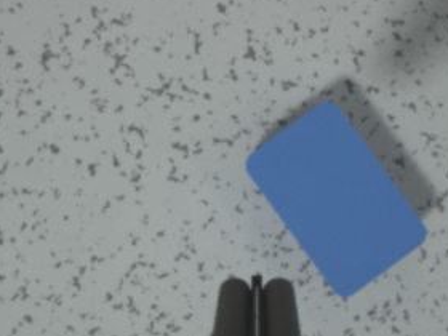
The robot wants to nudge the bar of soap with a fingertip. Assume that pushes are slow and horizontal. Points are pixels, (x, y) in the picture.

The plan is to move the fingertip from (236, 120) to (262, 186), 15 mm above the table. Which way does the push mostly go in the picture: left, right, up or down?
down

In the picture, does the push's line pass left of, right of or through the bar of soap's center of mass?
Left of it

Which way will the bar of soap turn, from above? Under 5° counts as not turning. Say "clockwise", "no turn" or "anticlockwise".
anticlockwise
